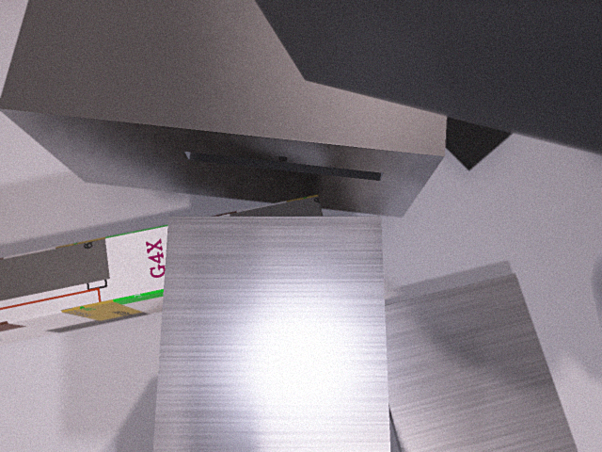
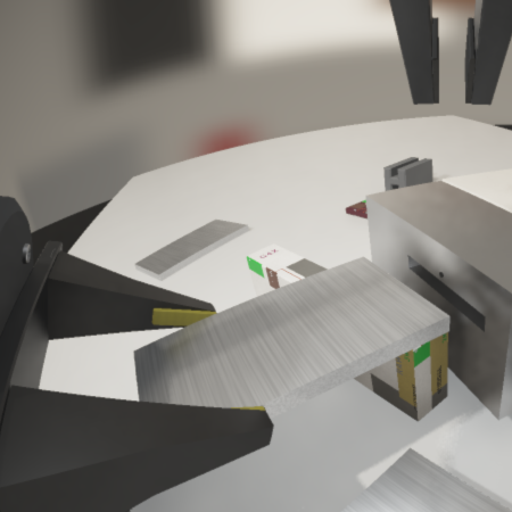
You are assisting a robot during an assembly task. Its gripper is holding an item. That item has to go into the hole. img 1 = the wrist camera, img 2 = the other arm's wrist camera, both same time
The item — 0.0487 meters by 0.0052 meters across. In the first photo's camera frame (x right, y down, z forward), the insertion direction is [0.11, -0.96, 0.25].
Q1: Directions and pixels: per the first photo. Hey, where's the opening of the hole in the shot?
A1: x=283, y=166

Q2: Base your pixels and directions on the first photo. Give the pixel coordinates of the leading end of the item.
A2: x=275, y=218

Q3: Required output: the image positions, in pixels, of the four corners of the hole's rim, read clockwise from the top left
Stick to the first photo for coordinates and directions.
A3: x=184, y=151, x=383, y=173, x=380, y=181, x=189, y=160

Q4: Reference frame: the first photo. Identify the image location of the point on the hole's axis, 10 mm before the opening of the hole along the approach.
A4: x=278, y=204

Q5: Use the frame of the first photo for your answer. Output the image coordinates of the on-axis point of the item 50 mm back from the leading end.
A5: x=272, y=448

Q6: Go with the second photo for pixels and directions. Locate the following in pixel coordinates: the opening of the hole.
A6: x=442, y=289

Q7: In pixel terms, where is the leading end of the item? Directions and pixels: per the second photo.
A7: x=402, y=289

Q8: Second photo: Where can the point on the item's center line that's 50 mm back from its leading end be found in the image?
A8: x=255, y=351

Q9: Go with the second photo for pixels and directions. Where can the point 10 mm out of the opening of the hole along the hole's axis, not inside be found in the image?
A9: x=416, y=297

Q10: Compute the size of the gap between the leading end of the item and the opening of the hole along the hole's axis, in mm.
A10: 15.1 mm

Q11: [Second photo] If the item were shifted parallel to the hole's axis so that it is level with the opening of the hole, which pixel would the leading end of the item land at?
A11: x=441, y=276

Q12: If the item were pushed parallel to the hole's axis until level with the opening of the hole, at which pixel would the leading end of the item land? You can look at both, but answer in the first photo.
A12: x=283, y=159

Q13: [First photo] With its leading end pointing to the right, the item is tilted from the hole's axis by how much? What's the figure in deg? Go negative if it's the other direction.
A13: -7

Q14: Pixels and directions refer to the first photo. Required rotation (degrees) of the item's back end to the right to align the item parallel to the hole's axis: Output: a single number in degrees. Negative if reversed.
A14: -7

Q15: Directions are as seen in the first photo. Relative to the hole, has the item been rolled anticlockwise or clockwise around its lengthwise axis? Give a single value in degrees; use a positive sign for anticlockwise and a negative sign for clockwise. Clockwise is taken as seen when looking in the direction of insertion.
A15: 0

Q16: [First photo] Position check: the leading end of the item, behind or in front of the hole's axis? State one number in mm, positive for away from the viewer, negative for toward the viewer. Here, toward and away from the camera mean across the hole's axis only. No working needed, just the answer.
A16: -4.9

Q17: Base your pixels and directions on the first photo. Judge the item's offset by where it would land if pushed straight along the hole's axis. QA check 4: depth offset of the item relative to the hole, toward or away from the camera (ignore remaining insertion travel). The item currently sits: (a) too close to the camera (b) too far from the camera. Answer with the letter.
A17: a
